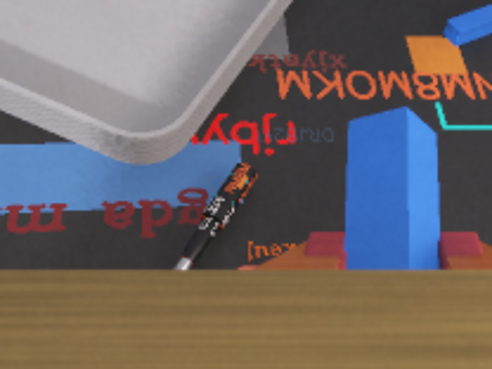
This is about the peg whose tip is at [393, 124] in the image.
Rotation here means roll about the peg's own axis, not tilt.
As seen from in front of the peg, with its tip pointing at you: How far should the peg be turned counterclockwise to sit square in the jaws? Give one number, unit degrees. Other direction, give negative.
+28
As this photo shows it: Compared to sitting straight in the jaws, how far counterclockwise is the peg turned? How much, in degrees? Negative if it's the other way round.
+28
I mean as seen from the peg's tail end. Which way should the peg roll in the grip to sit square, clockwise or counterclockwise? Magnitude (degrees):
Clockwise, 28°
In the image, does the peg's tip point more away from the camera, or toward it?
Away
